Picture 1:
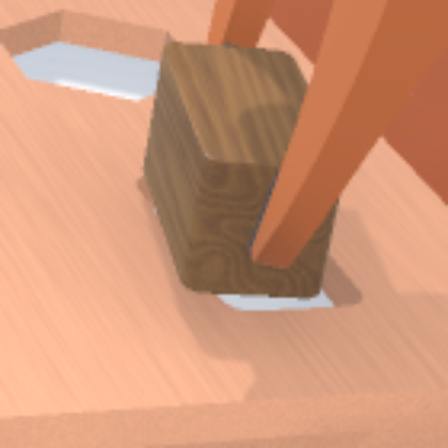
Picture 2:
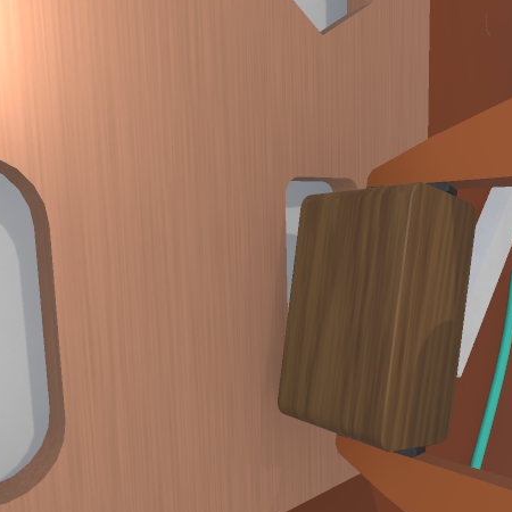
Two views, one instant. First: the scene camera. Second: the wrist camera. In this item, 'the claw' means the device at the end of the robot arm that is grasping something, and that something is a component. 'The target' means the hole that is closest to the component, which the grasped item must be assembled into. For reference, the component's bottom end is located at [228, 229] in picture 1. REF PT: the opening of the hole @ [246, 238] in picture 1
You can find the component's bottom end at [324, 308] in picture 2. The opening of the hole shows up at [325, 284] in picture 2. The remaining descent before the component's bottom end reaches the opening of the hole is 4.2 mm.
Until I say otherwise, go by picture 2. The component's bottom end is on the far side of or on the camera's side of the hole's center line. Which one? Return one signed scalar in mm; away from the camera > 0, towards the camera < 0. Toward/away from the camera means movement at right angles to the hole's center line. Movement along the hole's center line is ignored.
-5.0

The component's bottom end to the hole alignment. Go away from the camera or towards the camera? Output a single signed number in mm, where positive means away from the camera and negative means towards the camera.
5.0

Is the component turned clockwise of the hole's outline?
Yes.

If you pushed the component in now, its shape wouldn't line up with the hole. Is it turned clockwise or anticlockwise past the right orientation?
It's turned clockwise past it.
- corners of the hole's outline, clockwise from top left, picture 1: [128, 176], [259, 172], [371, 304], [230, 312]
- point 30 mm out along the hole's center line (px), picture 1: [276, 76]
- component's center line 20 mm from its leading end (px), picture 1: [248, 120]
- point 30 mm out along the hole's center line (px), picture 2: [465, 293]
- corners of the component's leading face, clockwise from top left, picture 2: [301, 191], [368, 213], [344, 410], [274, 415]
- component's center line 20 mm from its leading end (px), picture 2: [415, 318]
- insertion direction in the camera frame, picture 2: [-0.57, -0.08, 0.82]
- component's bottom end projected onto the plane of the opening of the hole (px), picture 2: [308, 306]
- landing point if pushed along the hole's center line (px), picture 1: [224, 251]

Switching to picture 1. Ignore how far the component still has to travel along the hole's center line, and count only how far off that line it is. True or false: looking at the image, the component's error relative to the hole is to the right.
False

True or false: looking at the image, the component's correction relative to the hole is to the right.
True
